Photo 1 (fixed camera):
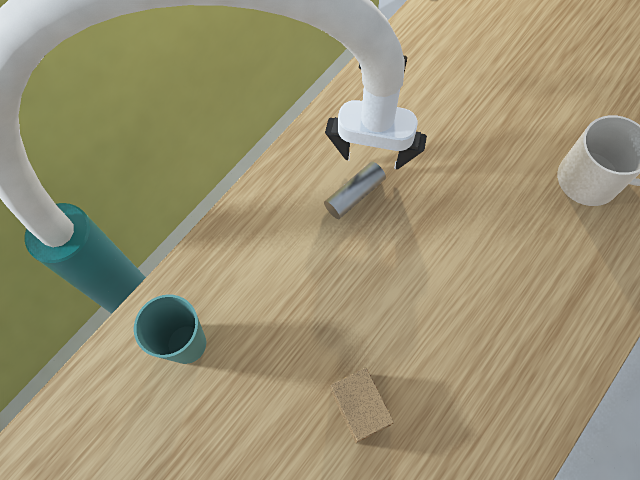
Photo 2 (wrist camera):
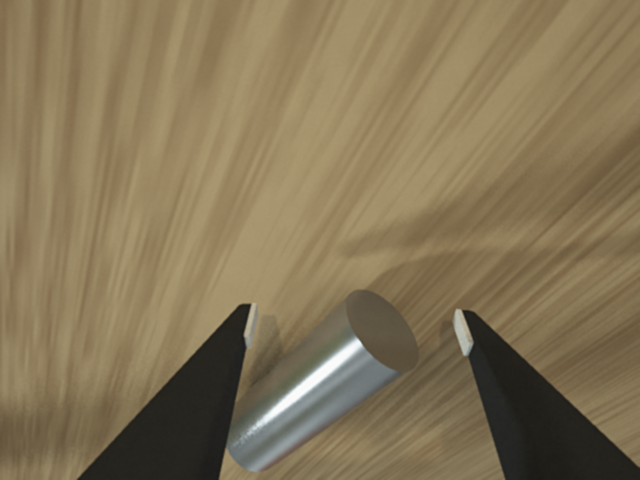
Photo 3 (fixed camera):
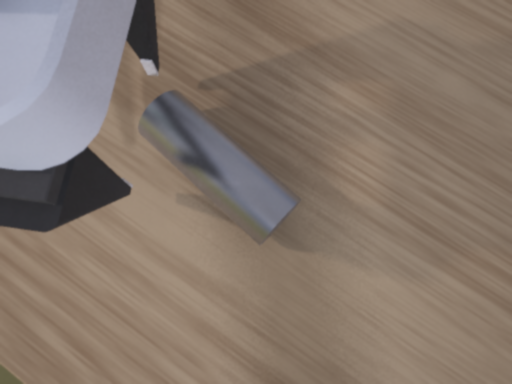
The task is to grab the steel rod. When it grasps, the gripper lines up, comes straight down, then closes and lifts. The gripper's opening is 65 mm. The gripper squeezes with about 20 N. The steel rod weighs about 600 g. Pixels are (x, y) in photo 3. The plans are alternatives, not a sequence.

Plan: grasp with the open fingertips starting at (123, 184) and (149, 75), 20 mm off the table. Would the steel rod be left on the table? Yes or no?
Yes

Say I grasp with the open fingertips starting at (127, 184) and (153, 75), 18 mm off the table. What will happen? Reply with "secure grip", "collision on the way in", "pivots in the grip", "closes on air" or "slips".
slips

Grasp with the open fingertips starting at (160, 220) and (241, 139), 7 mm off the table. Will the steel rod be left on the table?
No.

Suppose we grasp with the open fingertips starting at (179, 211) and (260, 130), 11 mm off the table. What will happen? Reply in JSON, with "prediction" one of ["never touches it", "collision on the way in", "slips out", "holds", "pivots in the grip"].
{"prediction": "holds"}

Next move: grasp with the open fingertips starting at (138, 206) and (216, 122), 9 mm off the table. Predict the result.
It's held firmly, and lifts cleanly.

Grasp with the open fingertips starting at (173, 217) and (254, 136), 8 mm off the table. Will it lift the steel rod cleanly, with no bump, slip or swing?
Yes.

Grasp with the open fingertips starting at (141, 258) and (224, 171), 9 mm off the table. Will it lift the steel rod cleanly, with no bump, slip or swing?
No.

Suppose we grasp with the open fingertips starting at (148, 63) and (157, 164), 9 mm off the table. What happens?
A finger catches its edge, and pushes it aside.

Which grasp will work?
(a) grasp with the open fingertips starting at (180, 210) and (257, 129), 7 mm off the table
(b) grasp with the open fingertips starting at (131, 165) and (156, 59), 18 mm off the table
(a)
